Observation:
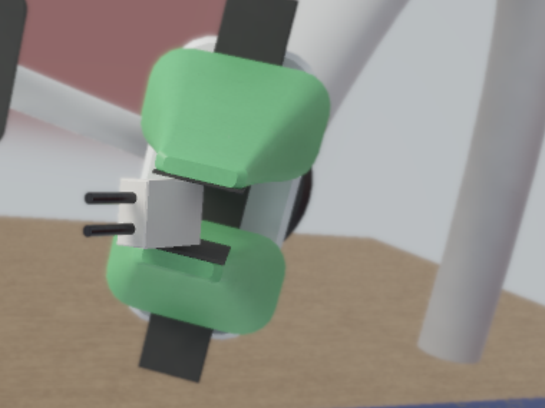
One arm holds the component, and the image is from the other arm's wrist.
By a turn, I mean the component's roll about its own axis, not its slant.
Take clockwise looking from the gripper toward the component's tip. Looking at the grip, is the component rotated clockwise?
yes

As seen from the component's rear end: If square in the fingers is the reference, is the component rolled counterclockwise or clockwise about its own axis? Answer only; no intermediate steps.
clockwise

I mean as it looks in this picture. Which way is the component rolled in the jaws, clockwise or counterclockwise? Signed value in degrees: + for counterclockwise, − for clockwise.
9

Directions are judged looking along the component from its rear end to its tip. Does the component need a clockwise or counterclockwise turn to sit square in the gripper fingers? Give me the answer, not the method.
counterclockwise
